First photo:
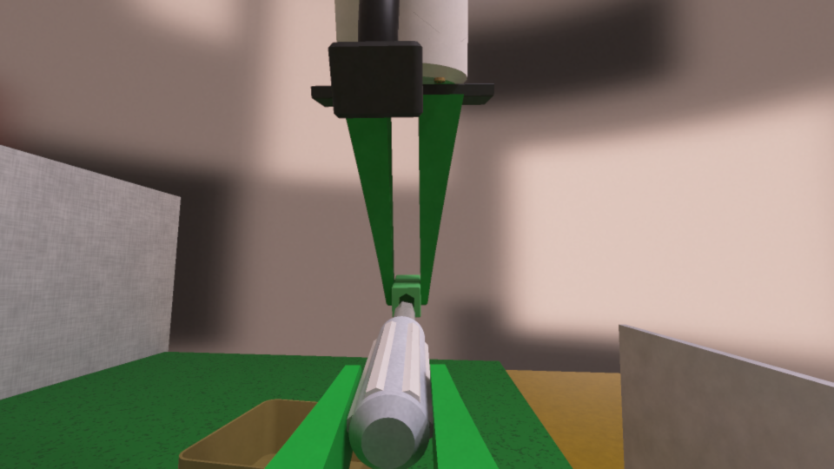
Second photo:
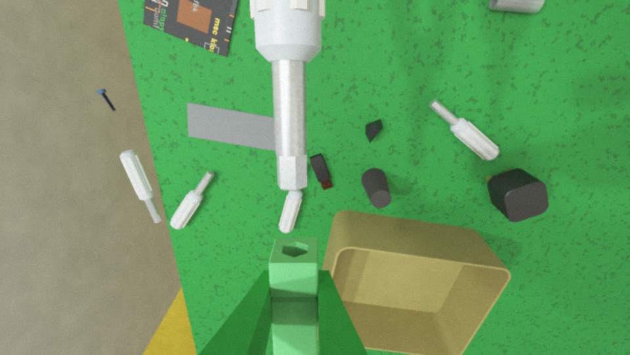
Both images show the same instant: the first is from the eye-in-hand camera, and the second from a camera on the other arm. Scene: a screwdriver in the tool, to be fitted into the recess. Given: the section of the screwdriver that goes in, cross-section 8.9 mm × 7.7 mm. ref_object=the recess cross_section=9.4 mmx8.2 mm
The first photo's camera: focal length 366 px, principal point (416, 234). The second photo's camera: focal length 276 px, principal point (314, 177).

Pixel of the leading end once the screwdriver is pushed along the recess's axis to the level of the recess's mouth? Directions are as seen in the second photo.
(293, 252)
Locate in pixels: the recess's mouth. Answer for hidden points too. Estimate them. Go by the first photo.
(406, 302)
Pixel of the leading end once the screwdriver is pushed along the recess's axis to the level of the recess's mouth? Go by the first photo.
(406, 299)
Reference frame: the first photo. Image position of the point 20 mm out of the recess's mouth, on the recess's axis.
(404, 313)
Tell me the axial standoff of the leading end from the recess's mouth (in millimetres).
21.7 mm
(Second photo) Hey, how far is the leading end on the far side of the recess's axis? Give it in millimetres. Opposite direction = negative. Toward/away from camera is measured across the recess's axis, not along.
-1.8
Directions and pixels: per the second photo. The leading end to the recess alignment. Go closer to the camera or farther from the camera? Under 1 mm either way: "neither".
Farther
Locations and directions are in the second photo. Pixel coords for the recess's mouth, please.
(295, 249)
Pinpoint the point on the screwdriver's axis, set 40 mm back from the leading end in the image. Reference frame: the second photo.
(288, 36)
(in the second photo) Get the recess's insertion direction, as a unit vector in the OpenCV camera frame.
[0.00, 0.96, 0.29]
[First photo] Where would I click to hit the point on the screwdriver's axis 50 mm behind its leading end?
(399, 353)
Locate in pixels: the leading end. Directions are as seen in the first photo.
(405, 310)
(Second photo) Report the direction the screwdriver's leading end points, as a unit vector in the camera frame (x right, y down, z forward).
[0.00, 0.96, 0.29]
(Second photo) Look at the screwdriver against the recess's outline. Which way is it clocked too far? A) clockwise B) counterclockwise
B
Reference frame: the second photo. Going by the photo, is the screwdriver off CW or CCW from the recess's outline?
It's off 17.5° CCW.
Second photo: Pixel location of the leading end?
(292, 186)
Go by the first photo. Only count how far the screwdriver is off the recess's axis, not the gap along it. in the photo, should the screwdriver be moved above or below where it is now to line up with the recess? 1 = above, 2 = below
2
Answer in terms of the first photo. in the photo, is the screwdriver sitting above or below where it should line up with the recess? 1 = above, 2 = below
1
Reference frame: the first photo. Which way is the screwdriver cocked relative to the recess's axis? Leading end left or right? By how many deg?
0.0°
